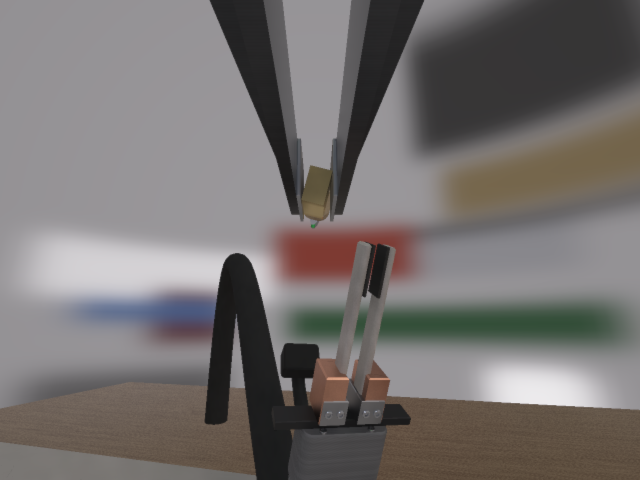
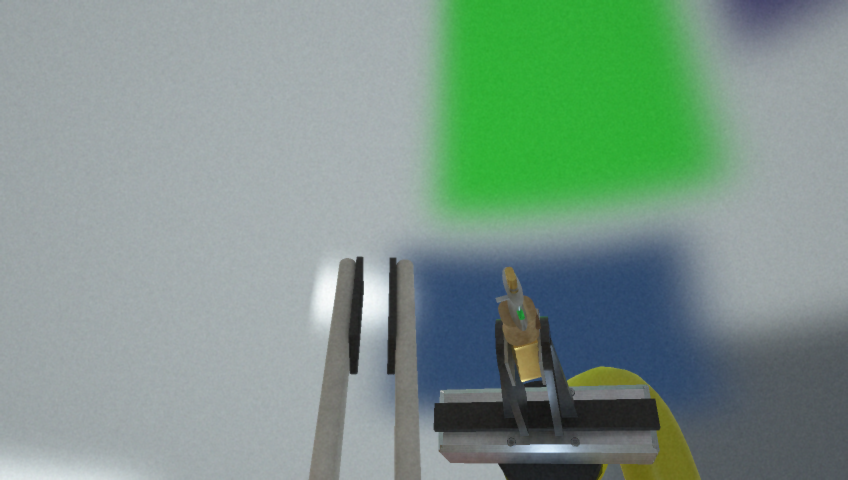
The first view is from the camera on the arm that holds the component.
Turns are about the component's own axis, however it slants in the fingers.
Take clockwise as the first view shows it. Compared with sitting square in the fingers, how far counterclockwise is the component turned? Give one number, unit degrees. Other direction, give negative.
-14

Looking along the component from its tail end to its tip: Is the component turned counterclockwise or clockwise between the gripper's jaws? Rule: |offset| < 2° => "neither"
clockwise

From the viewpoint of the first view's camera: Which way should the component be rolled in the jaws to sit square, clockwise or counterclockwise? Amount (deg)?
counterclockwise, 14°

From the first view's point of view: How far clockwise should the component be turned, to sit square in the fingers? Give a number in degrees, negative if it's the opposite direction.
-14

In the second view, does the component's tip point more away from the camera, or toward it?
toward
